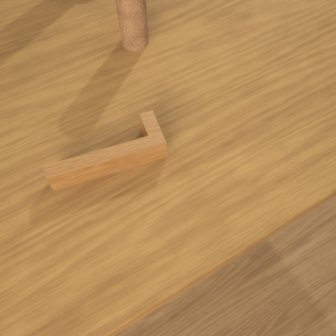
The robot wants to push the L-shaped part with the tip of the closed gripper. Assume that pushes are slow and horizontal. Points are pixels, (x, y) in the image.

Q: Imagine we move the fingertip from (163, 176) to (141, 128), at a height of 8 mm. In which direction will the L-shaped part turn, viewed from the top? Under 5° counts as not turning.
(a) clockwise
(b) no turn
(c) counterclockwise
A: c
